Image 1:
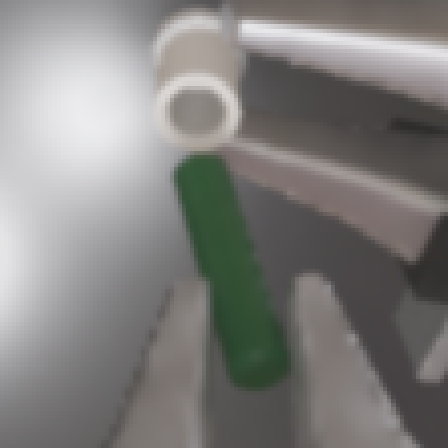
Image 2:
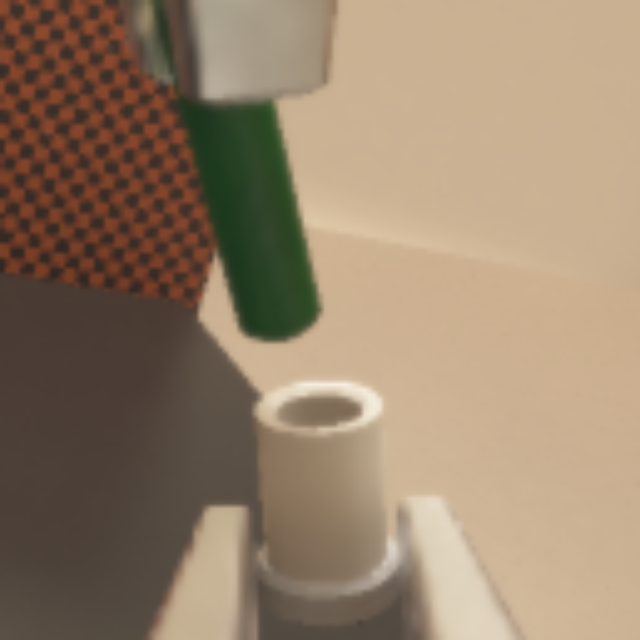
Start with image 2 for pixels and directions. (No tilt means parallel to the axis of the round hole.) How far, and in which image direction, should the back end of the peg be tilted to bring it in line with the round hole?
8° to the right
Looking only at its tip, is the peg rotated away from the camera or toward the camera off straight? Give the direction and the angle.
Away from the camera, 17°
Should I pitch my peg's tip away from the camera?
No.
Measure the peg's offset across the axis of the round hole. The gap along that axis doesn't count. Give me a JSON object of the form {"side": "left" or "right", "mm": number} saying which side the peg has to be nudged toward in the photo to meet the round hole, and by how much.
{"side": "right", "mm": 3}
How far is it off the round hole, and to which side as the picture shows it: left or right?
3 mm to the left
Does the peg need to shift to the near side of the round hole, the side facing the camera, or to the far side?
far
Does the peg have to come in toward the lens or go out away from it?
out
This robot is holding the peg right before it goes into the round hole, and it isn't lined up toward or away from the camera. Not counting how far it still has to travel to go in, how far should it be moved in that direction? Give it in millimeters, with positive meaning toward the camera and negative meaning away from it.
-2 mm
